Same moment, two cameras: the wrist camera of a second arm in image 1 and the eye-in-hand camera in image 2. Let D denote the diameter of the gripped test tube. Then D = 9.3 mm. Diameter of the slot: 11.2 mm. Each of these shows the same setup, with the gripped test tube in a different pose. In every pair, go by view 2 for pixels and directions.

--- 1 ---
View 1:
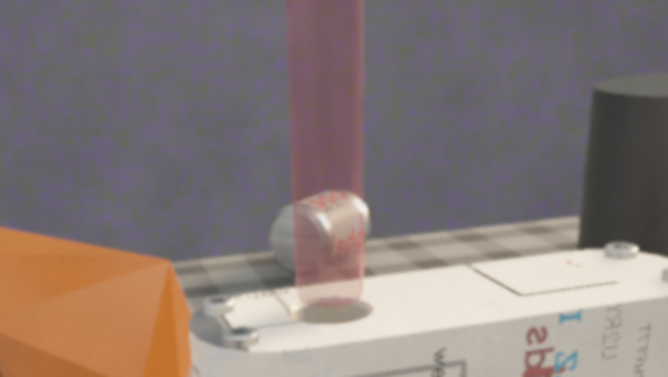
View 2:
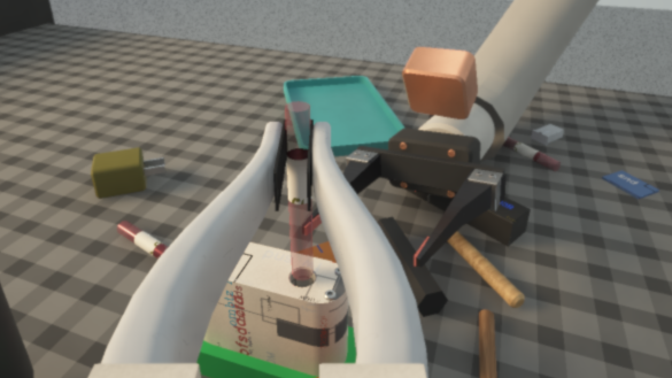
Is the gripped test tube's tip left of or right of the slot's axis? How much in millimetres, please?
0.0 mm
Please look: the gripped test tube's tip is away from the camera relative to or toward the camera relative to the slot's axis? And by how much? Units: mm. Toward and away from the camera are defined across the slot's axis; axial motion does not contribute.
0.0 mm
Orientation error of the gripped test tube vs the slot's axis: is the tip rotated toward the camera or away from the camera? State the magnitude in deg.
0.0°
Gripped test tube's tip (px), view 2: [302, 273]
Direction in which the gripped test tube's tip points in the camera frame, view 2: [0.00, 0.91, 0.42]

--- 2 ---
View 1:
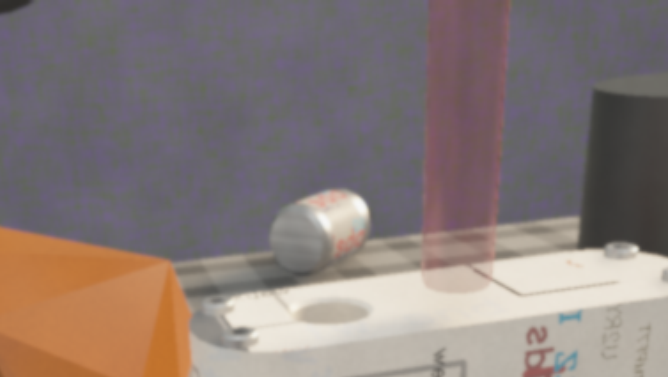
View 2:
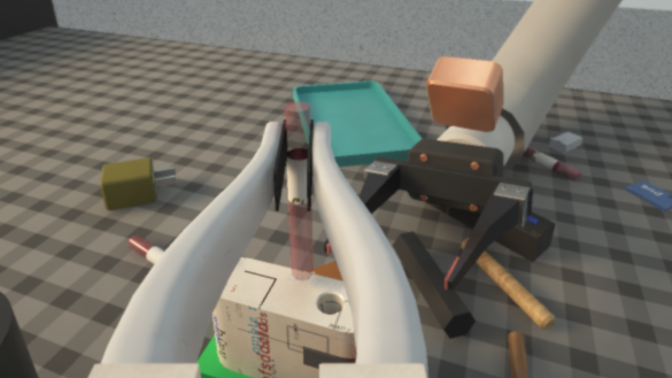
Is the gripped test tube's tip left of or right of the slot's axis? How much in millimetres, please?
Left, 11.7 mm
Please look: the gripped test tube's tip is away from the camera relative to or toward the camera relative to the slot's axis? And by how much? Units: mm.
Away, 12.8 mm
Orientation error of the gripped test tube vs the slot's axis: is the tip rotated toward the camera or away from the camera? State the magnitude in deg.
0.0°
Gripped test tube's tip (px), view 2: [302, 273]
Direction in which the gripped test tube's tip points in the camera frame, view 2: [0.00, 0.91, 0.42]
